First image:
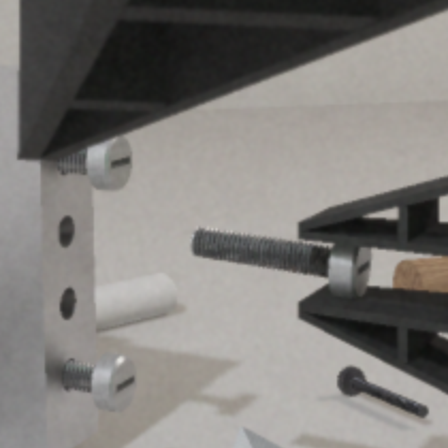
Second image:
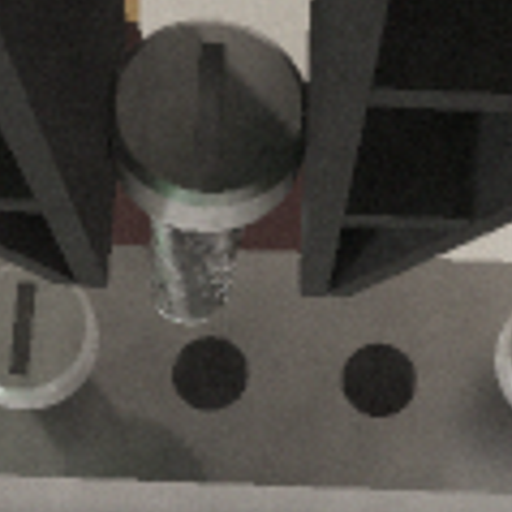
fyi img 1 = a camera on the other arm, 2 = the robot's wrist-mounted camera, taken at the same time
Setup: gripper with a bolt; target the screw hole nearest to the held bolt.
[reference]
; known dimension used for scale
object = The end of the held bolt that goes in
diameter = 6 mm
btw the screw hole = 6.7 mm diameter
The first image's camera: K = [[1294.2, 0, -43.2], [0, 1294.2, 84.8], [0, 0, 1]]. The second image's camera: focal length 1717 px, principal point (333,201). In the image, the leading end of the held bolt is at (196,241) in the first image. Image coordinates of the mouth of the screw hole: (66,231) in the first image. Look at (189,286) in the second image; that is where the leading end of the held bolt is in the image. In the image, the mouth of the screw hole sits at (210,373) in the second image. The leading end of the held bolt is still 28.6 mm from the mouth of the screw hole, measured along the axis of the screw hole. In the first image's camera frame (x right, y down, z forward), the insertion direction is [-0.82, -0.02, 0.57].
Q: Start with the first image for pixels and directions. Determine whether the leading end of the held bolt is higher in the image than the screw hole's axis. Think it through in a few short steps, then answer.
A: Leading end at (196,241), screw hole at (66,231)
Gap along the axis ≈ 28.6 mm
Pushed straight in, it lands at (64,228)
Its miss has a component of 3.3 px up in the image
Scale that way ≈ 4.98 px/mm
Offset = 3.3 / 4.98 = 0.7 mm
Answer: yes
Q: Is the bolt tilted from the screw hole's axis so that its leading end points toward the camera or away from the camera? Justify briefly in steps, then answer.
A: If it were straight, the bolt would be seen about 66° from end-on
It's seen about 69° from end-on
Its back end leans 69 - 66 = 3° away from the camera, so its leading end points toward the camera
Answer: toward
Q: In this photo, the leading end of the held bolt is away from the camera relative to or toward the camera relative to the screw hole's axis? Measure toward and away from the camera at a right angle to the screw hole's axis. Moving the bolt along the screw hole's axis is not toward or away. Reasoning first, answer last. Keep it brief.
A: The first image: leading end at (196,241), screw hole at (66,231)
The second image: leading end at (189,286), screw hole at (210,373)
Let g be the gap along the axis, d the offset away from the first image's camera, and s the offset downward in the first image
s ≈ -0.7 mm
In the first image it looks 24.5 mm out along the axis: 0.87 g + 0.49 d = 24.5
In the second image it looks 6.3 mm out along the axis: 0.24 g + 0.91 d - 0.34 s = 6.3
Solving: g = 28.7 mm, d = -0.9 mm
Answer: toward
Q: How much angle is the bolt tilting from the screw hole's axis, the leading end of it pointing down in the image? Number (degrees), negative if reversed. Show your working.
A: Leading end at (196,241)
30 mm back along its center line: (355,266)
If it were straight, that would be at (354,256)
The difference has a component of 9.8 px down in the image
At about 5.71 px/mm, that's 9.8 / 5.71 = 1.7 mm
Its back end leans asin(1.7 / 30) = 3° that way, so its leading end points up in the image
Answer: -3
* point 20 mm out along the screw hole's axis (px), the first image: (156,240)
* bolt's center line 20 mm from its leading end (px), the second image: (201,183)
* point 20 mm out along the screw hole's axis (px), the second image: (205,309)
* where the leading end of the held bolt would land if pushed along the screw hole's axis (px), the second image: (200,381)
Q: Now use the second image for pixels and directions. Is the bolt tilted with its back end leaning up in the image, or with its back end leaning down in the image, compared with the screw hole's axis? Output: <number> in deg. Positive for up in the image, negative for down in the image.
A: 1
